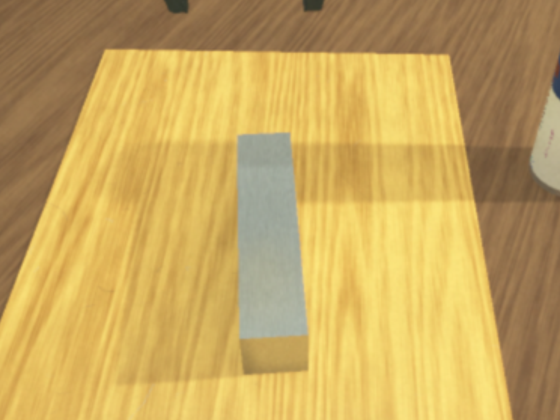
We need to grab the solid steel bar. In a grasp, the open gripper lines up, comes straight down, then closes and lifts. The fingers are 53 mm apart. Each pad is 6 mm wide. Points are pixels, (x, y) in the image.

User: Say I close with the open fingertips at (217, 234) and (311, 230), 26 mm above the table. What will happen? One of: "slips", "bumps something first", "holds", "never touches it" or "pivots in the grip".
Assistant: holds
